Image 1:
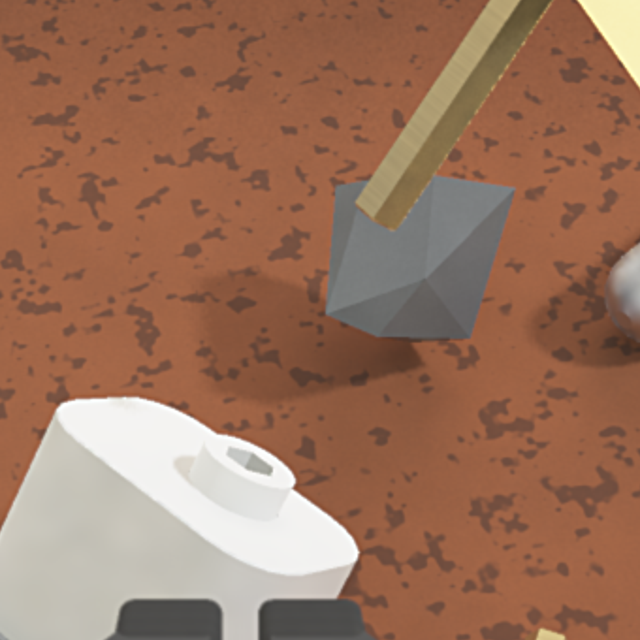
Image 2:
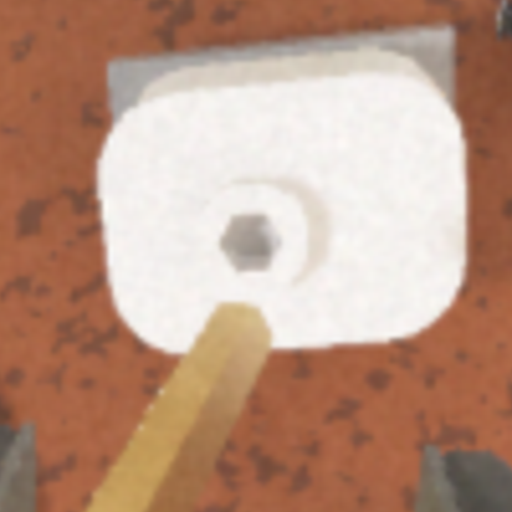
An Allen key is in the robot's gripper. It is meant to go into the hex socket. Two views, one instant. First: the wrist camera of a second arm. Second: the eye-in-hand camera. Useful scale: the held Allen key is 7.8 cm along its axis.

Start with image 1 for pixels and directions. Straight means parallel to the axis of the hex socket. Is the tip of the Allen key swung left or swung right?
It's swung left.
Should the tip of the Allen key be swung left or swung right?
It should be swung right.
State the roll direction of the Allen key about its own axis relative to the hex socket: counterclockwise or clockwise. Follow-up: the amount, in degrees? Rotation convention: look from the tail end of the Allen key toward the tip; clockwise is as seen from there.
clockwise, 8°
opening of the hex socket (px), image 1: (249, 461)
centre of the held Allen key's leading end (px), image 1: (375, 216)
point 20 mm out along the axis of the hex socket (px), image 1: (305, 350)
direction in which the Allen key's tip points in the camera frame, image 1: [-0.53, 0.79, 0.31]
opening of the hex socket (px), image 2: (250, 242)
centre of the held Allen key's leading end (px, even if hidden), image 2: (237, 334)
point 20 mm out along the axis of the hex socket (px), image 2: (245, 276)
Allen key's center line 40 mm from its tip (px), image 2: (161, 470)
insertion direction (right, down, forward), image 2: [0.09, -0.43, 0.90]
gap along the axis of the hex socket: 43 mm
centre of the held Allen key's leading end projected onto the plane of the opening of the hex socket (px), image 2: (250, 250)
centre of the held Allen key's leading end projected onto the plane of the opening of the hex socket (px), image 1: (253, 461)
